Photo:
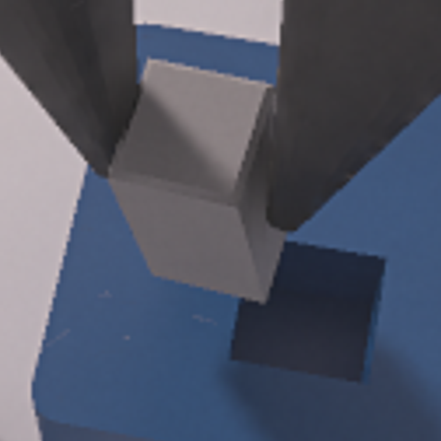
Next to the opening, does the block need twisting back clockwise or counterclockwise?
counterclockwise
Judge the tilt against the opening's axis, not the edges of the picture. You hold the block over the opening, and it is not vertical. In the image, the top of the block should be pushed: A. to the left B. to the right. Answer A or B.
B
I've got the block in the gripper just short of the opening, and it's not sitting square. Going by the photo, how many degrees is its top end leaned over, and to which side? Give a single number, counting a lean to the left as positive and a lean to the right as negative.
8°
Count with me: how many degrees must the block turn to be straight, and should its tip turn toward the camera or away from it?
6 degrees, toward the camera.
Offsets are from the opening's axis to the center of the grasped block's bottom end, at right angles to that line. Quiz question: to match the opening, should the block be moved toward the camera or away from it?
Toward it
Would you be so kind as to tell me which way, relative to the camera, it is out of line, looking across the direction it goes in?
Away from the camera
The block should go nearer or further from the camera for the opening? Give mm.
Nearer, 4.1 mm.
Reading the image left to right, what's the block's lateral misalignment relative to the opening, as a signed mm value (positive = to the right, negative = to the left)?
-12.6 mm
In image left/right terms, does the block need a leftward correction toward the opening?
No
